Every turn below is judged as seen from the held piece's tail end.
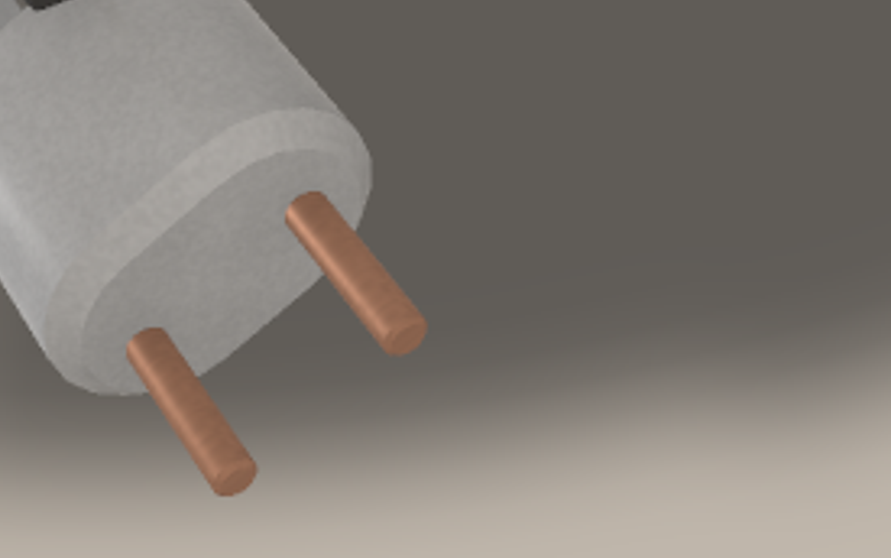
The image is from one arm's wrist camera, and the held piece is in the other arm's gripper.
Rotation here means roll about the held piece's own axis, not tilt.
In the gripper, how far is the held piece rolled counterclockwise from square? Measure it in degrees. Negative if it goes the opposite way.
-27
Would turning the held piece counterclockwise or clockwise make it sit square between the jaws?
Counterclockwise
